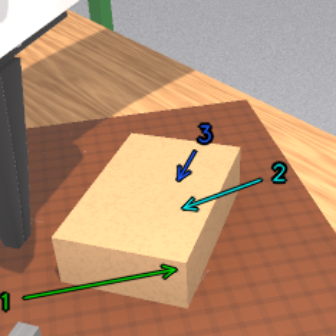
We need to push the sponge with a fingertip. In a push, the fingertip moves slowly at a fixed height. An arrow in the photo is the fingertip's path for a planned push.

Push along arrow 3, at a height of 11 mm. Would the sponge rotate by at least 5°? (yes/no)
no
